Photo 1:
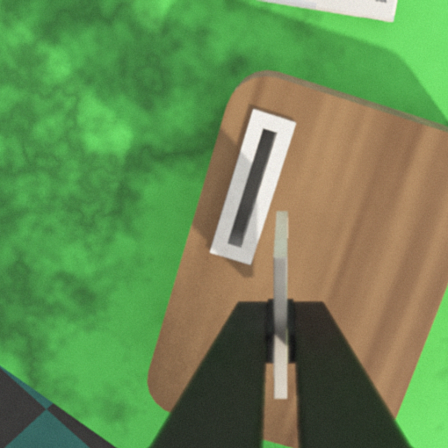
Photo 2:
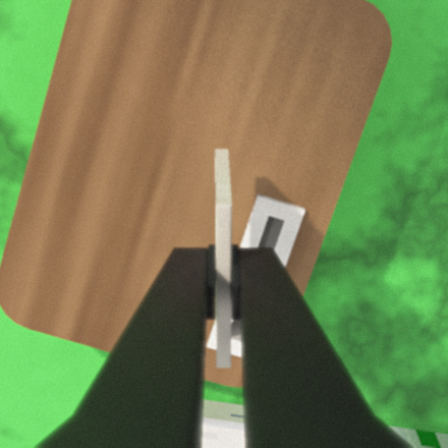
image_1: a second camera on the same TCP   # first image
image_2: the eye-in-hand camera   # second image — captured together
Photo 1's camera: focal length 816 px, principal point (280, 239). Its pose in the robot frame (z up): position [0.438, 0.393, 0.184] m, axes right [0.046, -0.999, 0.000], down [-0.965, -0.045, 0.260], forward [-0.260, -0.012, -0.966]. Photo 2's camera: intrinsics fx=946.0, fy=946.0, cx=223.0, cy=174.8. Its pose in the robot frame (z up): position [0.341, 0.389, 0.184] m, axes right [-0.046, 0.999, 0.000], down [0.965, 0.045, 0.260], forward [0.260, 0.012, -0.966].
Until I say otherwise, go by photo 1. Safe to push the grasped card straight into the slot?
No. Twist the grasped card 18° clockwise, as seen from its rear end. Shift the grasped card 0.6 cm to the left and 1.5 cm toward the top of the picture. Then push it straight in.
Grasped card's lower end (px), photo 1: (282, 270)
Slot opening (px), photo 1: (251, 189)
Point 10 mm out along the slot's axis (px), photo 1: (250, 199)
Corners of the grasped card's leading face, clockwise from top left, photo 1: (276, 211), (287, 211), (287, 327), (276, 327)
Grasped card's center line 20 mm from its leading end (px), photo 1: (281, 304)
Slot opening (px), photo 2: (255, 280)
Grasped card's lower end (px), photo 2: (221, 217)
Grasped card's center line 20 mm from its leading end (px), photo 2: (223, 258)
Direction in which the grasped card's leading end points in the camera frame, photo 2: [-0.01, -0.26, 0.96]
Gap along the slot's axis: 0.8 cm
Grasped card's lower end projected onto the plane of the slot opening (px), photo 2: (221, 203)
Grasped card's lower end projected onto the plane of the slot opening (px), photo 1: (281, 258)
